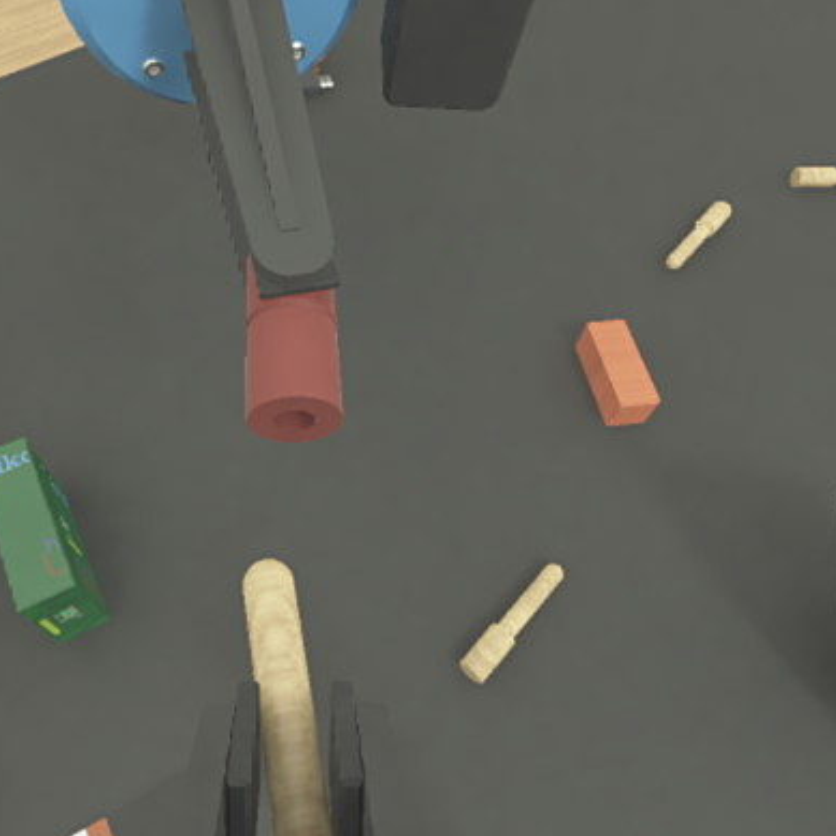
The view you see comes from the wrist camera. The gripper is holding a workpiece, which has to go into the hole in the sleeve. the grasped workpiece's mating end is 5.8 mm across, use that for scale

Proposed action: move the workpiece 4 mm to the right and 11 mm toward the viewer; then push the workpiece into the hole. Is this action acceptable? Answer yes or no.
No. That move goes the wrong way. Tilt the workpiece's back end 7.1° to the left, pivoting on its leading end. Shift the workpiece 4 mm to the right and 11 mm away from the viewer. Then push it straight in.
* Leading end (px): [265, 561]
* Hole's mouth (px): [294, 420]
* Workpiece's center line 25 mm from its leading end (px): [298, 798]
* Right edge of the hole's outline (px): [316, 420]
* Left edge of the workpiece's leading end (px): [254, 563]
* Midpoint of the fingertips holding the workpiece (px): [294, 729]
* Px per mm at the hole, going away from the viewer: 3.2
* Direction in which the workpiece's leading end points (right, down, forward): [-0.17, -0.87, 0.46]
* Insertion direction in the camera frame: [-0.04, -0.88, 0.47]
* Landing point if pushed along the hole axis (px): [263, 383]
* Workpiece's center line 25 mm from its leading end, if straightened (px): [267, 802]
